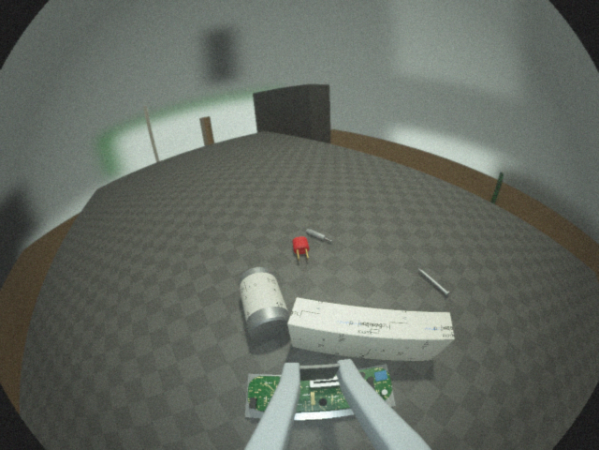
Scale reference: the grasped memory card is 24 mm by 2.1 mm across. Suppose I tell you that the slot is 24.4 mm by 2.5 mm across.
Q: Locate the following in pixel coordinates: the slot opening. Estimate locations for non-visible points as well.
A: (329, 381)
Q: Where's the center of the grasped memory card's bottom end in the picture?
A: (316, 379)
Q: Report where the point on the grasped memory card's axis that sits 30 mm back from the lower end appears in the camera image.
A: (319, 367)
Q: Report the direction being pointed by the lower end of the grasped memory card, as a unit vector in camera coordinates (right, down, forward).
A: [0.00, 0.83, 0.56]
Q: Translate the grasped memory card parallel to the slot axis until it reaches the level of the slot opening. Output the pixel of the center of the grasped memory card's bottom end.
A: (316, 382)
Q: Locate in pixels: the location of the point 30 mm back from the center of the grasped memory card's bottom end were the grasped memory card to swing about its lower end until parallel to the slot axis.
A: (317, 368)
